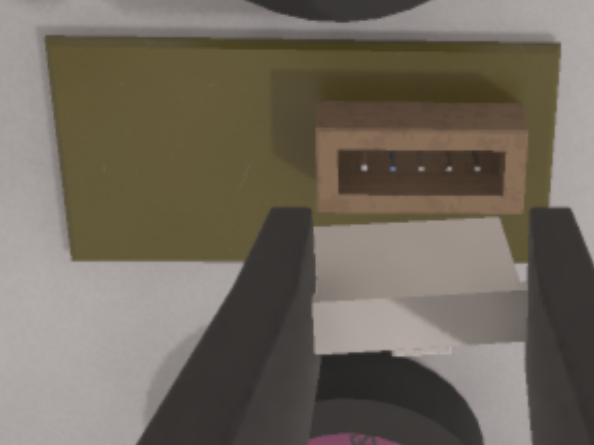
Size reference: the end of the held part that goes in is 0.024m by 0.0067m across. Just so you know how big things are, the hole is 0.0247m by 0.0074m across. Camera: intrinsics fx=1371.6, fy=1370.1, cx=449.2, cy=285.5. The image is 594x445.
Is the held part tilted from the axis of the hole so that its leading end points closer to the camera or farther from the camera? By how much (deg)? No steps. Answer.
0.2 degrees closer
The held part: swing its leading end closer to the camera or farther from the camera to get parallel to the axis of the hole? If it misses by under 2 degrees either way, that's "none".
none
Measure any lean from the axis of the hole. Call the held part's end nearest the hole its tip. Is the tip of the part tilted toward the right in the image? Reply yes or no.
no
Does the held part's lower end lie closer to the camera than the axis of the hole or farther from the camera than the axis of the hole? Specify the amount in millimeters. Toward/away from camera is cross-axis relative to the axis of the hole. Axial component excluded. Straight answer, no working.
2.7 mm closer
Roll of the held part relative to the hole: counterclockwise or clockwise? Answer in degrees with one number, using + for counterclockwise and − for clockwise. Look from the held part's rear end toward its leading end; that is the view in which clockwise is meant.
1.9
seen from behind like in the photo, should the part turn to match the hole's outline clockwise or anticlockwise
clockwise
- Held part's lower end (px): x=407, y=243
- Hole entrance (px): x=421, y=173
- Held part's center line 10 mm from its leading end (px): x=414, y=281
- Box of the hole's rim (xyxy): [337, 149, 506, 196]
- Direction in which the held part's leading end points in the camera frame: [-0.12, -0.50, 0.86]
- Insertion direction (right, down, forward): [-0.05, -0.50, 0.86]
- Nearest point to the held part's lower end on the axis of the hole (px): x=427, y=260
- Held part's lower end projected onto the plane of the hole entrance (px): x=403, y=157
